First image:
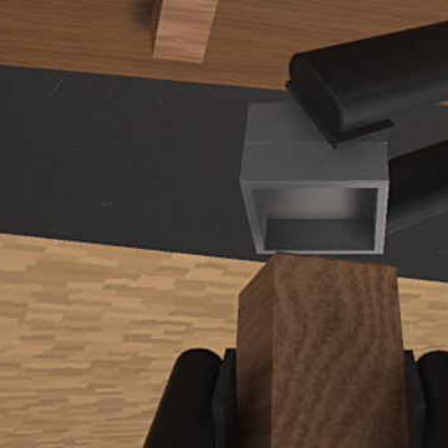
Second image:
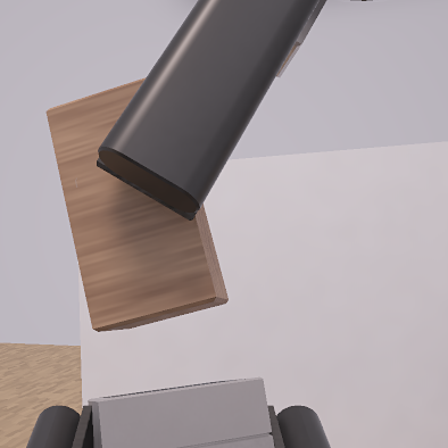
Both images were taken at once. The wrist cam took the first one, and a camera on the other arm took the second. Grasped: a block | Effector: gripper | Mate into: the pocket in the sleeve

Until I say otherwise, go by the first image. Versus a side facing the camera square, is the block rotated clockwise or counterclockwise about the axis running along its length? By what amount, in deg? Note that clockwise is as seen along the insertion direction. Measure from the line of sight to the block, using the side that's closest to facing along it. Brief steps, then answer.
Across its leading end, its midline runs from (258, 272) to (365, 283)
Square to the camera, that would run from (256, 279) to (370, 276)
So it's rolled about 21° clockwise
Answer: Clockwise, 21 degrees
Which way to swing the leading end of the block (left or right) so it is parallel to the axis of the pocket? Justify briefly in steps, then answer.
Leading end at (313, 278)
30 mm back along its center line: (316, 429)
If it were straight, that would be at (309, 425)
The difference has a component of 7.4 px right
At about 5.26 px/mm, that's 7.4 / 5.26 = 1.4 mm
Its back end leans asin(1.4 / 30) = 3° that way, so its leading end points left
Answer: Right
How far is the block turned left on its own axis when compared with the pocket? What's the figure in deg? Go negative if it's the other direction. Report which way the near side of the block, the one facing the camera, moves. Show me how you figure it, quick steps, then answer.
Across its leading end, its midline runs from (258, 272) to (365, 283)
Matched to the pocket, that would run from (256, 280) to (371, 276)
So it's rolled about 24° right
Answer: -24
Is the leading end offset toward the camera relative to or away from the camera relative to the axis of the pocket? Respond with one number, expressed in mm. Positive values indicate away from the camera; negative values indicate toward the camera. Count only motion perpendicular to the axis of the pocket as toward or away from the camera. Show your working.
The first image: leading end at (313, 278), pocket at (316, 221)
The second image: leading end at (167, 316), pocket at (167, 388)
Let g be the gap along the axis, d the offset away from the first image's camera, and s the offset to the right in the first image
s ≈ -0.3 mm
In the first image it looks 12.2 mm out along the axis: 0.86 g + 0.52 d = 12.2
In the second image it looks 2.0 mm across the axis (right is positive): -0.99 d + 0.13 s = 2.0
Solving: g = 15.4 mm, d = -2.1 mm
Answer: -2.1
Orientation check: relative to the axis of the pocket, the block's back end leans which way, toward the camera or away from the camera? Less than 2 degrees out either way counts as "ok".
Away
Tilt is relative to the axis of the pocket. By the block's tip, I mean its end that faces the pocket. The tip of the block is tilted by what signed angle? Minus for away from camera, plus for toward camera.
+7°
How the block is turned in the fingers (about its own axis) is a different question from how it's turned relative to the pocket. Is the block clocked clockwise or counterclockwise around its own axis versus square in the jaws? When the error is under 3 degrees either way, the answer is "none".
Clockwise
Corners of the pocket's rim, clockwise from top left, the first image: (250, 188), (378, 187), (374, 250), (264, 250)
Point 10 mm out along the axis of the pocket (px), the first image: (315, 259)
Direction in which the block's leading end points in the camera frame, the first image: [-0.02, -0.85, 0.53]
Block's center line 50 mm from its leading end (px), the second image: (118, 114)
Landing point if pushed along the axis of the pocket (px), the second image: (176, 387)
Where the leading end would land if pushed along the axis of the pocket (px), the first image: (315, 217)
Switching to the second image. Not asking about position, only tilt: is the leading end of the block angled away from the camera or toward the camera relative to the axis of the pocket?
Away
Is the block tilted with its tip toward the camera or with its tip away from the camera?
It's tilted 4° with its tip away from the camera.
